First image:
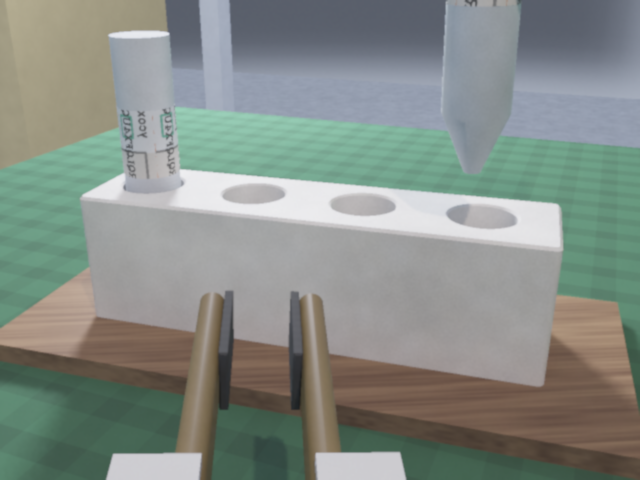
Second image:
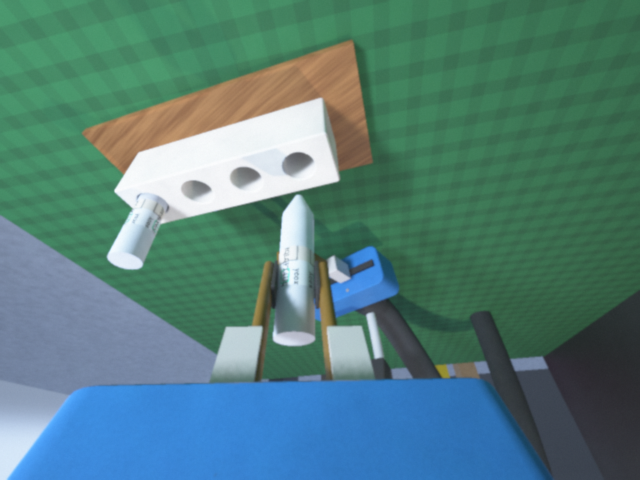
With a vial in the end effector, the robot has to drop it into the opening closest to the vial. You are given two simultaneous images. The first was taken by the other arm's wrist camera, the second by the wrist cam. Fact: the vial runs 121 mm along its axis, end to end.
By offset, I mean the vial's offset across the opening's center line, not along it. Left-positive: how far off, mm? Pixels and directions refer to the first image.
5.7 mm
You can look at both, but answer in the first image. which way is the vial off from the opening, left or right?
left
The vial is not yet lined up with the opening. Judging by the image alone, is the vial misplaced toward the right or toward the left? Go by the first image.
Toward the left
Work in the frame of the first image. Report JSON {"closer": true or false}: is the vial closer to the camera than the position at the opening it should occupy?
{"closer": true}
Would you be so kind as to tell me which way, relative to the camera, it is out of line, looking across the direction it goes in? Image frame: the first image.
Toward the camera
